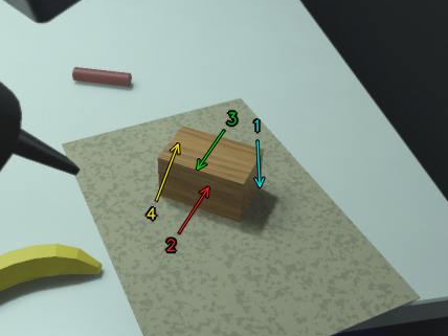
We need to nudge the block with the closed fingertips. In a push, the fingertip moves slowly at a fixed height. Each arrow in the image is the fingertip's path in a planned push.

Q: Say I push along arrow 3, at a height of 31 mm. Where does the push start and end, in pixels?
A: From (223, 130) to (197, 168)

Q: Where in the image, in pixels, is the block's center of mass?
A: (210, 172)

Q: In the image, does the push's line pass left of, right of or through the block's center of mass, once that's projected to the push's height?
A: Left of it

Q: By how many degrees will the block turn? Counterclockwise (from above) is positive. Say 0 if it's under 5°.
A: 36
